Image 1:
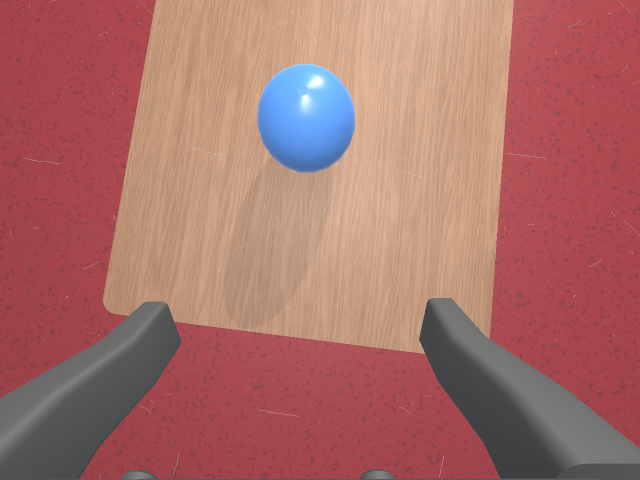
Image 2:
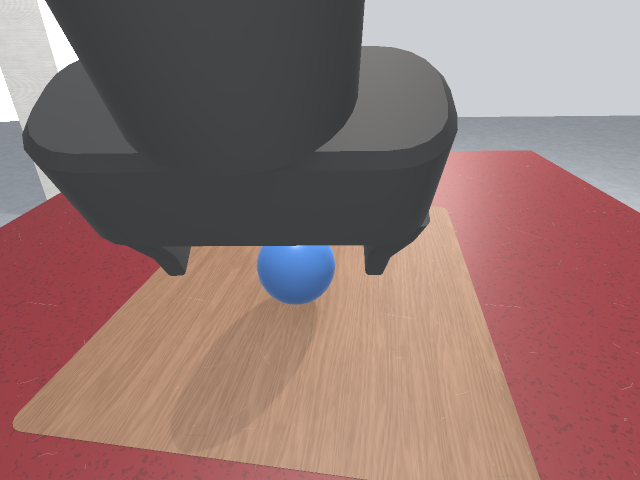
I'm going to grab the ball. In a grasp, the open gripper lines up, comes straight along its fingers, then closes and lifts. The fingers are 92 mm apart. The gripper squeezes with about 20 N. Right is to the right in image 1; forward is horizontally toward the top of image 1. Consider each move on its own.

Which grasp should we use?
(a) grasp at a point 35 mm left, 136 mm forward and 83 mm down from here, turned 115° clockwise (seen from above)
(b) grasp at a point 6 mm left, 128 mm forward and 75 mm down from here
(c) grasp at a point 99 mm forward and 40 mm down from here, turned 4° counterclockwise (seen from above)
(b)
